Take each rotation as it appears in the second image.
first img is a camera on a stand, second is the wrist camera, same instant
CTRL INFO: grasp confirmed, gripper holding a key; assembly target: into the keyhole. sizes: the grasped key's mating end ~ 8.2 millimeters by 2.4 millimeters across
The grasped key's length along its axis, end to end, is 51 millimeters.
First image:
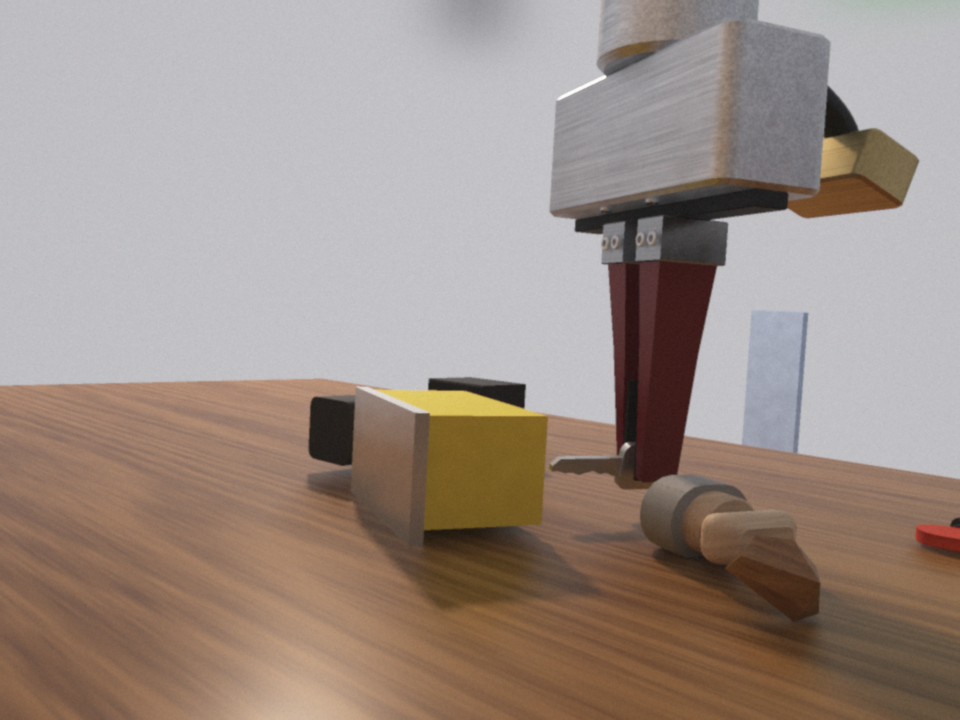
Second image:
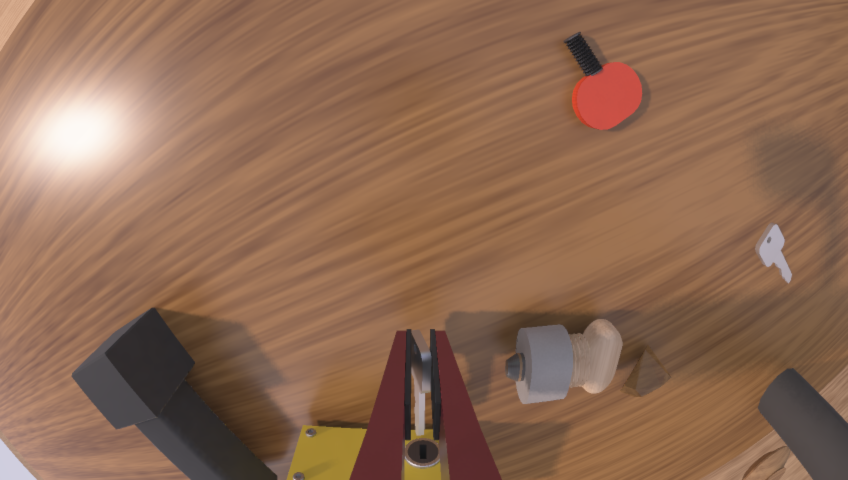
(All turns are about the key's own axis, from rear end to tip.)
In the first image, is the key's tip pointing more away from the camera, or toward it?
toward

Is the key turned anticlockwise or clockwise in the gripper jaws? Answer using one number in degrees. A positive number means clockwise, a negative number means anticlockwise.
-15
